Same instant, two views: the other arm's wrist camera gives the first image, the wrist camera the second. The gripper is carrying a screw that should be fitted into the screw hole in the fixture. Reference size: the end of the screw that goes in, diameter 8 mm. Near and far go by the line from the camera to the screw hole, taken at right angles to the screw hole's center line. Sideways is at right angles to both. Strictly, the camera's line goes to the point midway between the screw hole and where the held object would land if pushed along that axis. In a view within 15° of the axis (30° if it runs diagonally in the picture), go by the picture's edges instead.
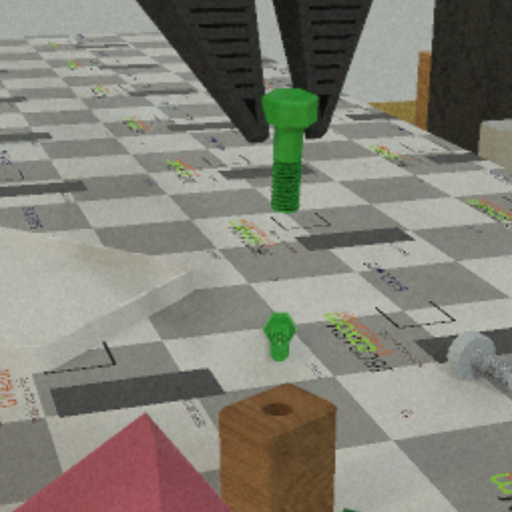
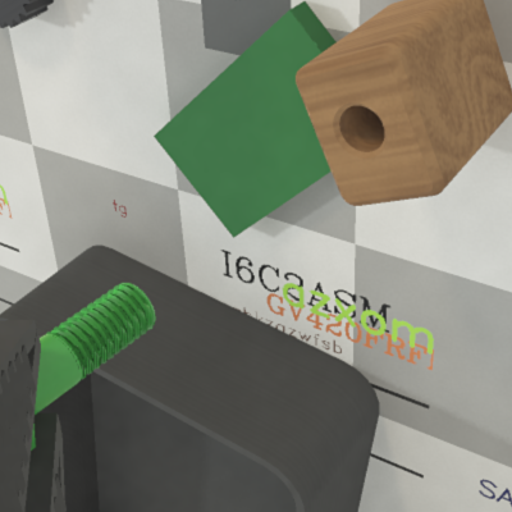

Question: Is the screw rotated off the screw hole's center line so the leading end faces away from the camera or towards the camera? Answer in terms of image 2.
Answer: towards

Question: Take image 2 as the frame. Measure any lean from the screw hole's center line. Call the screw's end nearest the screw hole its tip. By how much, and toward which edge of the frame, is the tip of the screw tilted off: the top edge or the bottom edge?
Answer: 4.7° toward the bottom edge

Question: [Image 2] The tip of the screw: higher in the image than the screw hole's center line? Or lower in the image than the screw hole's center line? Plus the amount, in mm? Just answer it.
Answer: 2.5 mm higher

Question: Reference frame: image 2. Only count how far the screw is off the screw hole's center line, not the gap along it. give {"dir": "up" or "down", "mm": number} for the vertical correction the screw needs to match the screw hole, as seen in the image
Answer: {"dir": "down", "mm": 2.5}

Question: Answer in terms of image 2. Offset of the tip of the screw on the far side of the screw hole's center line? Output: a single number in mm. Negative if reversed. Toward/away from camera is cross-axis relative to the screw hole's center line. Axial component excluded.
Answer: 2.9

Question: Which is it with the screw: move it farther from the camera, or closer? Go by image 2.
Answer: Move it closer to the camera, 2.9 mm.
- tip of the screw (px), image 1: (285, 208)
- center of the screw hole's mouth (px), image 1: (277, 407)
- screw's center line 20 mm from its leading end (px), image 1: (288, 135)
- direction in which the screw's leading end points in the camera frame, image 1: [-0.06, 0.85, 0.52]
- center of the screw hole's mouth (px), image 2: (359, 131)
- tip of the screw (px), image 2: (136, 305)
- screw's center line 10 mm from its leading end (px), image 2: (84, 342)
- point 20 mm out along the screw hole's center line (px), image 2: (305, 178)
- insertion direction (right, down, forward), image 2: [0.53, -0.49, 0.69]
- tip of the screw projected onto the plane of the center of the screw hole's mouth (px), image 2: (341, 129)
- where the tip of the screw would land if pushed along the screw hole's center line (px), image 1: (283, 412)

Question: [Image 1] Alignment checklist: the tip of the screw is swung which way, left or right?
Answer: left

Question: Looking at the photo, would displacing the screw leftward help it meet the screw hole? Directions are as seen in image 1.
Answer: Yes

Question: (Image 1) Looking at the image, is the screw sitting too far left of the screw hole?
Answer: No
